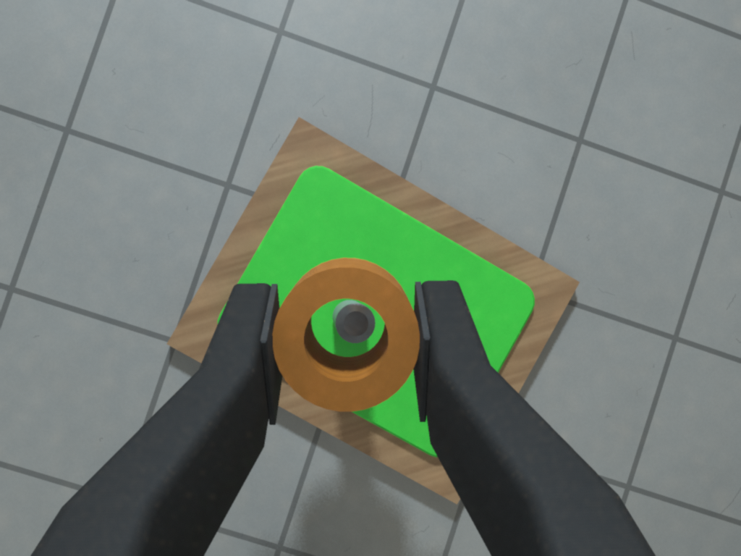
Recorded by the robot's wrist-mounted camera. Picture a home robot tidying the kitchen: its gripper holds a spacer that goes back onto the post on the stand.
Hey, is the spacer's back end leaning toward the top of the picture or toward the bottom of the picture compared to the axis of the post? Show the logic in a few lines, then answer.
Leading end at x=348, y=321
20 mm back along its center line: x=346, y=339
If it were straight, that would be at x=352, y=326
The difference has a component of 12.3 px toward the bottom of the picture
At about 4.83 px/mm, that's 12.3 / 4.83 = 2.5 mm
Its back end leans asin(2.5 / 20) = 7° that way, so its leading end points toward the top of the picture
So: down
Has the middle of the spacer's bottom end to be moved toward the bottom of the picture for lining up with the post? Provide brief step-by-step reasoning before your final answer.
Leading end at x=348, y=321, post at x=355, y=323
Gap along the axis ≈ 3.4 mm
Pushed straight on, it lands at x=347, y=320
Its miss has a component of 3.4 px toward the top of the picture
Scale that way ≈ 4.12 px/mm
Offset = 3.4 / 4.12 = 0.8 mm
So: yes
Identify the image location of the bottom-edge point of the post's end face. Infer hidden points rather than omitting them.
x=355, y=336
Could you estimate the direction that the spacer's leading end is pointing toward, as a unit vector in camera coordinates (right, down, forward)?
[-0.02, -0.12, 0.99]
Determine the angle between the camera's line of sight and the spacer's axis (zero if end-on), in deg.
11
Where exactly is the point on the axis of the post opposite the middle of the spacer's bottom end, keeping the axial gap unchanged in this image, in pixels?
x=356, y=324
